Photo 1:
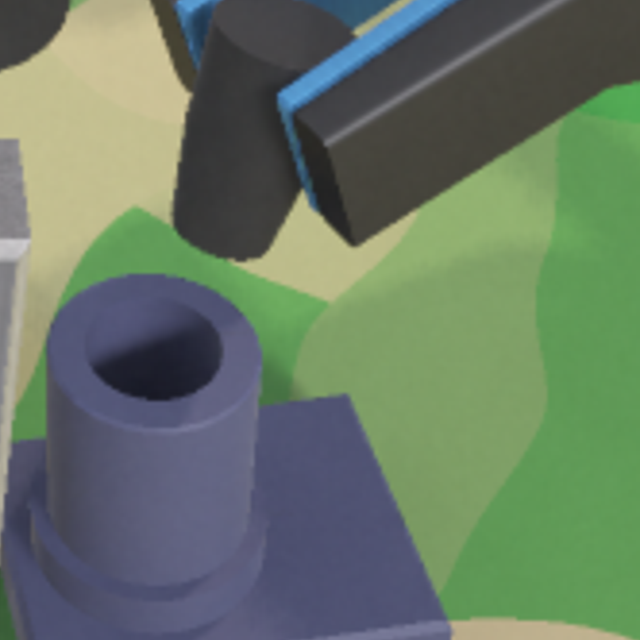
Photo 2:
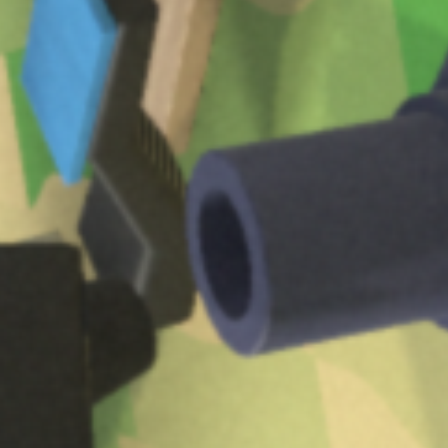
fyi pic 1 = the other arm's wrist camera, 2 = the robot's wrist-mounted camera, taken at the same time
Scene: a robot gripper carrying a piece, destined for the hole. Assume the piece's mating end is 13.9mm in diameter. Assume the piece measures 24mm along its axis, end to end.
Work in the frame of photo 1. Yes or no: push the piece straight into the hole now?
No. Swing the piece's back end 12° left and 10° closer to the camera, pivoting on its tip. Move the piece 6.3 mm left and 4.3 mm closer to the camera. Then push it straight in.

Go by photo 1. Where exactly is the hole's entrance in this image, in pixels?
[153, 347]

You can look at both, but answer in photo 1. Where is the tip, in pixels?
[221, 228]

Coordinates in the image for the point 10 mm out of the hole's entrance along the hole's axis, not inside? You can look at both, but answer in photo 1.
[155, 280]

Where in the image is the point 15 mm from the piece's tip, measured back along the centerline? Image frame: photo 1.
[261, 109]

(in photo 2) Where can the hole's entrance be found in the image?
[224, 254]

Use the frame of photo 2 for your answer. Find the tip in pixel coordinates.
[126, 324]

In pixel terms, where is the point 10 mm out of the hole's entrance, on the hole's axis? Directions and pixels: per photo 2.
[137, 271]

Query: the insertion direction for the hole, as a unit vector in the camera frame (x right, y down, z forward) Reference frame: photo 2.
[0.95, -0.18, 0.24]

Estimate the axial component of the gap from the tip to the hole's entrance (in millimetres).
14.0

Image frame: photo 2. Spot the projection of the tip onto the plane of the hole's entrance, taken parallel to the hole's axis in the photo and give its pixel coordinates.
[252, 299]

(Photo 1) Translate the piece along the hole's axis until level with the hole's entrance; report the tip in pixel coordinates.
[215, 323]

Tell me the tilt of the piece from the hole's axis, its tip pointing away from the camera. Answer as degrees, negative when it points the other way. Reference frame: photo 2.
12

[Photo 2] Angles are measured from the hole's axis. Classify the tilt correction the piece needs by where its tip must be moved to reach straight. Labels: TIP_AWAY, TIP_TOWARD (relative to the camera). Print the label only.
TIP_TOWARD

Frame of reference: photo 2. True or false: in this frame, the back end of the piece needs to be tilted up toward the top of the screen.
True

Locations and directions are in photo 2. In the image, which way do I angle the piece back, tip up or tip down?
Tip down
